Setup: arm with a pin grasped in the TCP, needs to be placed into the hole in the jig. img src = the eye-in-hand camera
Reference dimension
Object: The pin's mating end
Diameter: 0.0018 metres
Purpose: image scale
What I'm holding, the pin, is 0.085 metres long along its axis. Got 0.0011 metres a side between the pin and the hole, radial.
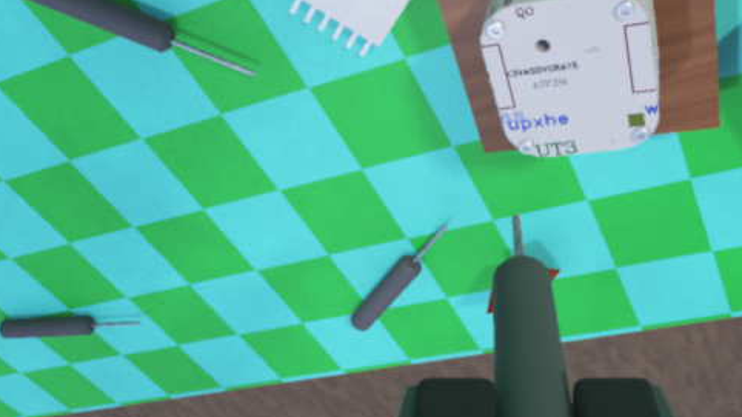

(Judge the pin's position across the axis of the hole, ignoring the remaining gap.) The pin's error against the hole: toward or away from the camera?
Toward

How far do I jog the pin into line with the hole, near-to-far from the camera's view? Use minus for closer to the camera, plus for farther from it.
+1.5 mm

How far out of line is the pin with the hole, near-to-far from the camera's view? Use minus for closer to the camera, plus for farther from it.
-1.5 mm

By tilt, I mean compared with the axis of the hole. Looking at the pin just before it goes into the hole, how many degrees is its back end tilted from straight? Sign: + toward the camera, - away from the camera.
+23°

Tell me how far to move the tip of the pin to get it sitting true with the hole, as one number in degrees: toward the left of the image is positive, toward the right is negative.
-5°

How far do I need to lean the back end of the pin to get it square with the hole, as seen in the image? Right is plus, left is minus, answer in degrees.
-5°

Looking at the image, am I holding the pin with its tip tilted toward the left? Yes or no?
Yes
